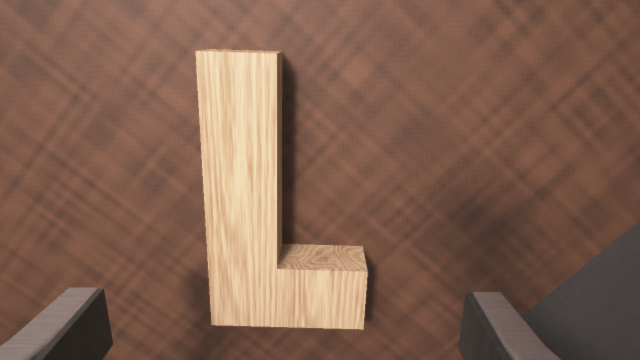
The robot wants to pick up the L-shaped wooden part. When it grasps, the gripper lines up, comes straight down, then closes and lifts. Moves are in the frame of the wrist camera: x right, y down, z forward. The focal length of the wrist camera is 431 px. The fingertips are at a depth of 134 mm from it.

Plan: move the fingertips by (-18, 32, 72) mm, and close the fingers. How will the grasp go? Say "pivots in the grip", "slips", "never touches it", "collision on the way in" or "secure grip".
never touches it

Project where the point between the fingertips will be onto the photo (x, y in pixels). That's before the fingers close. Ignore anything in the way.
(259, 336)

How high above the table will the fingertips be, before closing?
11 mm

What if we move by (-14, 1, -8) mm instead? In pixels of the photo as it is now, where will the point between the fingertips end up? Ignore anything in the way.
(235, 329)

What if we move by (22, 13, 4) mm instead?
(356, 355)
